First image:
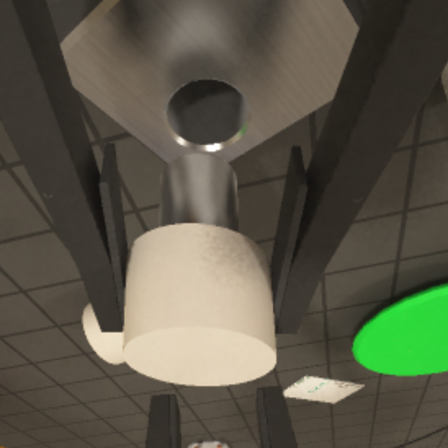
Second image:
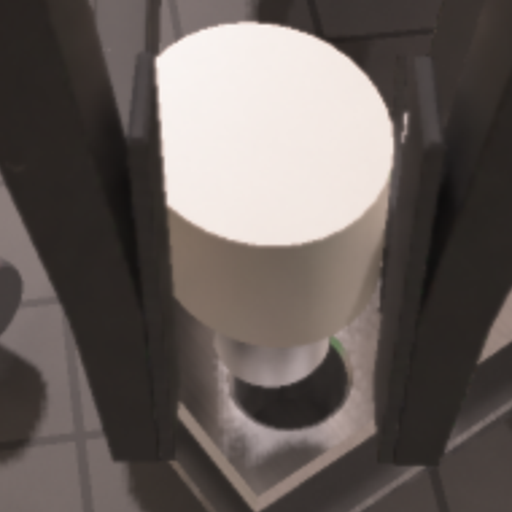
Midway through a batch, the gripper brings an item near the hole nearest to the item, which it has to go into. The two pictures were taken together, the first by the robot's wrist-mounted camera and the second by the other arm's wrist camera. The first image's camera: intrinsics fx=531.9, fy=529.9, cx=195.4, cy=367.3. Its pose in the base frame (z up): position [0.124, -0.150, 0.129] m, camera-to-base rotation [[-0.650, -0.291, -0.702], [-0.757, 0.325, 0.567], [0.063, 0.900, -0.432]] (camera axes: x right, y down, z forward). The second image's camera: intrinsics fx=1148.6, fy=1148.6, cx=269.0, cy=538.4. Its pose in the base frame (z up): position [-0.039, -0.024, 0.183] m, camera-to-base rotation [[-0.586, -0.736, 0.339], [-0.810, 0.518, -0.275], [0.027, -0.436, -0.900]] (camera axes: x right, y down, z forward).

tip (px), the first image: (198, 179)
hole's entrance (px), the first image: (207, 117)
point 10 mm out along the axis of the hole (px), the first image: (207, 147)
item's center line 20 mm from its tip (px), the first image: (199, 249)
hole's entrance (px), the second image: (290, 375)
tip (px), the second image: (272, 338)
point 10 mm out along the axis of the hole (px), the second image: (288, 344)
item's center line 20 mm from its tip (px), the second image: (268, 264)
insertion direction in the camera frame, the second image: [0.04, 0.39, 0.92]
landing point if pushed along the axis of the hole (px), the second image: (275, 391)
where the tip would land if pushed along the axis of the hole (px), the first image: (198, 128)
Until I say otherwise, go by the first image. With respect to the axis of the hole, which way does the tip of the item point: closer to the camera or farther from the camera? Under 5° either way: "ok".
ok
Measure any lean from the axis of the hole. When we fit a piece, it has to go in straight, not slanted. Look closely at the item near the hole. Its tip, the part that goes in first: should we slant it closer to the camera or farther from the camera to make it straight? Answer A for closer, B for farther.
B
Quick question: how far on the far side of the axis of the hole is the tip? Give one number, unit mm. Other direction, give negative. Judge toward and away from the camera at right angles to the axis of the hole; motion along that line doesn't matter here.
3
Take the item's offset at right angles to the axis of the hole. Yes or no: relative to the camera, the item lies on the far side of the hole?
Yes
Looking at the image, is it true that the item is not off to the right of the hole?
Yes
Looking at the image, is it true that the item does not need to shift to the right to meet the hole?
No
